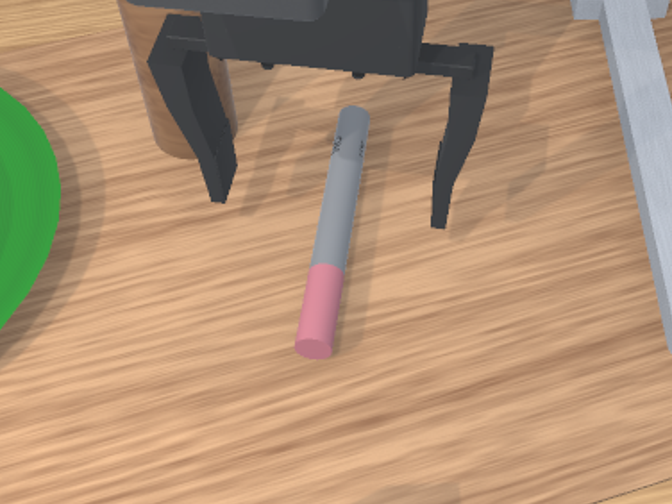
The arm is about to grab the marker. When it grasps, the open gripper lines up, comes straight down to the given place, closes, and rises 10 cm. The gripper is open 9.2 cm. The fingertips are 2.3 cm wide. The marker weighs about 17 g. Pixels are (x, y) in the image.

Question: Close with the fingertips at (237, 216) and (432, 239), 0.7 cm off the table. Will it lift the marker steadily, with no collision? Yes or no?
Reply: Yes
